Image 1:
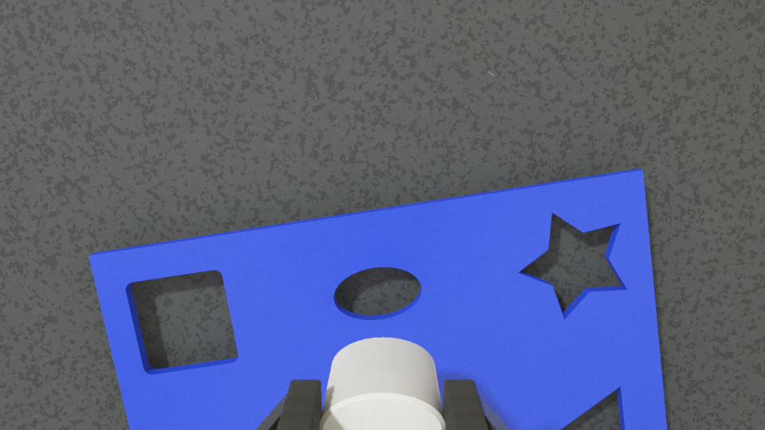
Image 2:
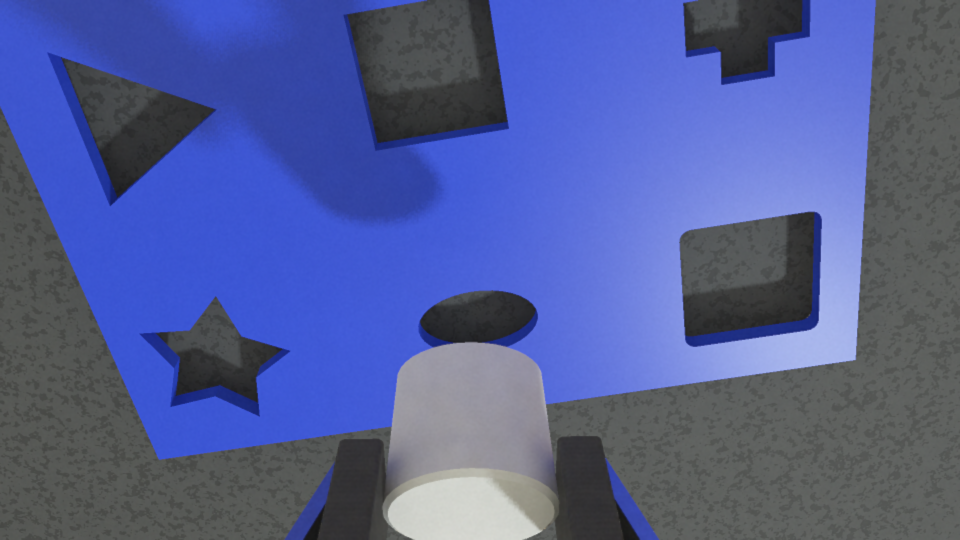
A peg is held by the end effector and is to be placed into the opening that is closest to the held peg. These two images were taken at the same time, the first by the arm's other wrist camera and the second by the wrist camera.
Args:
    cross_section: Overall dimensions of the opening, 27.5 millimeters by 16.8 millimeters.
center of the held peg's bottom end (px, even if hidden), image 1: [383, 365]
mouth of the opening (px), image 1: [377, 293]
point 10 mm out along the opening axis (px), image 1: [377, 303]
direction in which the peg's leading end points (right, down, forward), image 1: [0.01, -0.17, 0.99]
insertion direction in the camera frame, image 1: [0.01, -0.17, 0.99]
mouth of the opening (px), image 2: [477, 322]
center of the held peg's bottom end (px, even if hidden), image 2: [469, 376]
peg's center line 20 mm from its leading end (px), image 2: [470, 446]
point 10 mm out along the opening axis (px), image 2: [478, 347]
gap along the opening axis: 33.9 mm
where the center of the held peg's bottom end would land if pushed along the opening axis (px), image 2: [468, 286]
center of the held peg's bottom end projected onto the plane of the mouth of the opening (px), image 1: [384, 323]

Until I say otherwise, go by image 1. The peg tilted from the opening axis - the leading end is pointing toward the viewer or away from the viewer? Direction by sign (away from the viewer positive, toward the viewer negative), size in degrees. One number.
0

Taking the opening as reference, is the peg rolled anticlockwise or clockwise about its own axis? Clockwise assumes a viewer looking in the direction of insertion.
clockwise

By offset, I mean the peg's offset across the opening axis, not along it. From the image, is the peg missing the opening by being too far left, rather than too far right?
No

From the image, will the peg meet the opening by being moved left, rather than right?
Yes

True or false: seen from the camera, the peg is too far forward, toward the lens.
False

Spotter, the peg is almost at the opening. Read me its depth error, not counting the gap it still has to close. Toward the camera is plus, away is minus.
-9.5 mm

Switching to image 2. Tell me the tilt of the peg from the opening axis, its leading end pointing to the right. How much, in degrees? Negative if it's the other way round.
0
